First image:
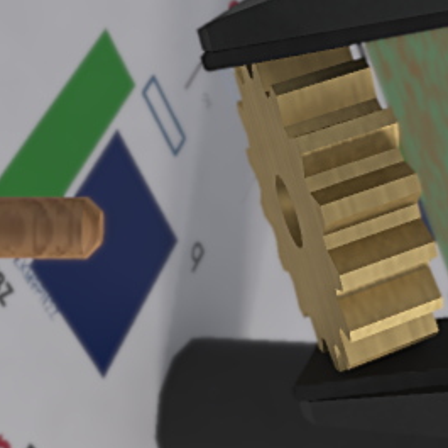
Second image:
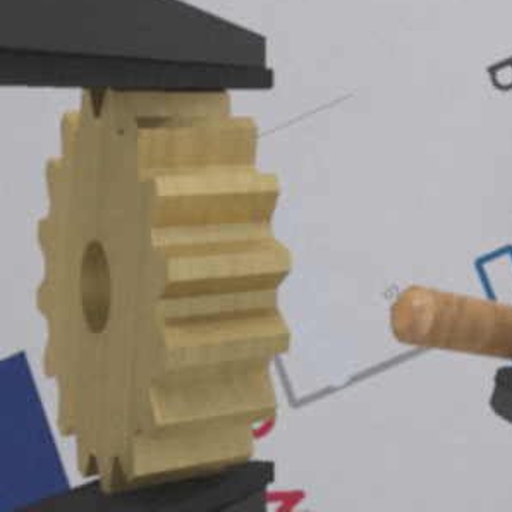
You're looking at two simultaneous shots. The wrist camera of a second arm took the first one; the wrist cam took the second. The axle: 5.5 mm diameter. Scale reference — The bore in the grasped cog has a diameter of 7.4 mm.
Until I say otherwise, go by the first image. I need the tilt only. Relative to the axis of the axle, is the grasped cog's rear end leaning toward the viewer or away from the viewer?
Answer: away
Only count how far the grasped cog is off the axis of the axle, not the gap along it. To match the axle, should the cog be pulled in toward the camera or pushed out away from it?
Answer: Pulled in
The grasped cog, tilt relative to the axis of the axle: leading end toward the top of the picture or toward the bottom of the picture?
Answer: down
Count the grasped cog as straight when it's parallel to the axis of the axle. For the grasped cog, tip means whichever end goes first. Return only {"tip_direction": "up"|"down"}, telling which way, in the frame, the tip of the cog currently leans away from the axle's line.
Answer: {"tip_direction": "down"}
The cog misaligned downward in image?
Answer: No
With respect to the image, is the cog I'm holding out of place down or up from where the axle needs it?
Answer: up
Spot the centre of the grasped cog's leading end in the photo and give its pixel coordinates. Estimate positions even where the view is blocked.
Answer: [288, 211]
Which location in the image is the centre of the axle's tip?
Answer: [101, 227]
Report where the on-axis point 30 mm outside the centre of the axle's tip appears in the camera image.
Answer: [437, 227]
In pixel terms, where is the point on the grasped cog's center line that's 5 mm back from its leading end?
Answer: [337, 195]
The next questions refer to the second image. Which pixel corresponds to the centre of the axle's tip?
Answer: [402, 312]
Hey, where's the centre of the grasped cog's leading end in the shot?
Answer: [208, 276]
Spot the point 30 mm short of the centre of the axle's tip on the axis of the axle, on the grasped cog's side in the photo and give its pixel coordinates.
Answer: [102, 258]
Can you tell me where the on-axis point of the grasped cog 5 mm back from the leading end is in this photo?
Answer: [145, 282]
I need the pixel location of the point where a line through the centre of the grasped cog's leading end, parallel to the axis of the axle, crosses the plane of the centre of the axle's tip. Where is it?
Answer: [356, 303]
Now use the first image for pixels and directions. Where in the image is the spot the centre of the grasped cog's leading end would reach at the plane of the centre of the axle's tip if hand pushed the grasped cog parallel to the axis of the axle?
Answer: [112, 211]
